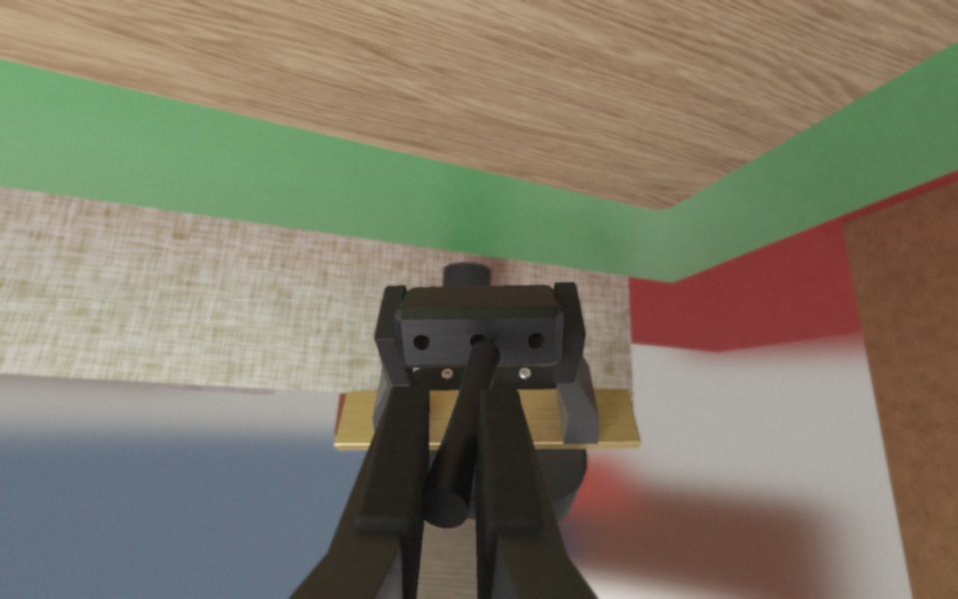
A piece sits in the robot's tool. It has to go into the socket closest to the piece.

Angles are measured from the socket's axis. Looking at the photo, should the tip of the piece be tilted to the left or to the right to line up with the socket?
To the left.
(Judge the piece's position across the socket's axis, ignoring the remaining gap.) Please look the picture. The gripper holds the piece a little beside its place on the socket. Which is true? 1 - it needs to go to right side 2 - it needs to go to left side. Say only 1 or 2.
2
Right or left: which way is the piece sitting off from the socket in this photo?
right
